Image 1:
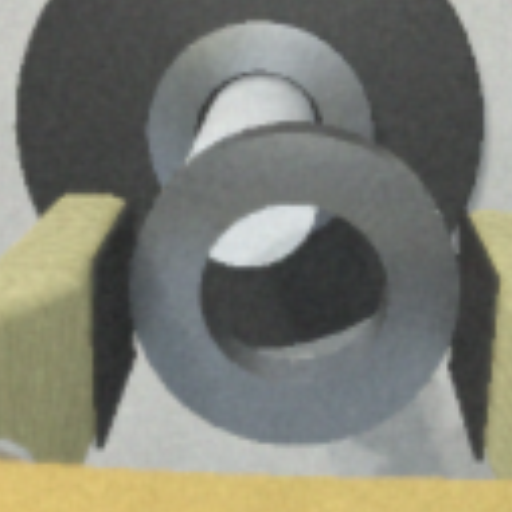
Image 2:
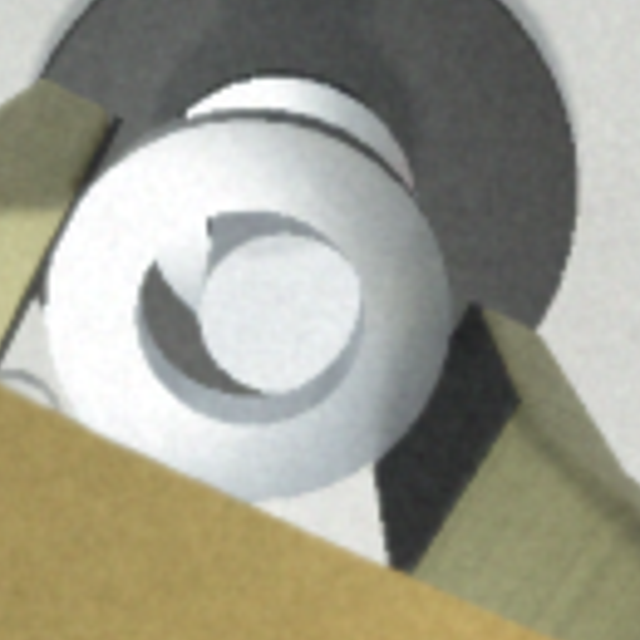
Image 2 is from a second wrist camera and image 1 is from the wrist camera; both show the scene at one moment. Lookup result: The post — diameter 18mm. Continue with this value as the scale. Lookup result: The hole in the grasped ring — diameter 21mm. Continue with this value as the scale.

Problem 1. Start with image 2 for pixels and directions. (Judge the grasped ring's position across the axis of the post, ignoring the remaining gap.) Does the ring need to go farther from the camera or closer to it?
Farther from the camera, by 7 mm.

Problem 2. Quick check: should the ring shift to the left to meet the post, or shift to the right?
It should shift to the right.

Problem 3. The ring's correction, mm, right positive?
3 mm
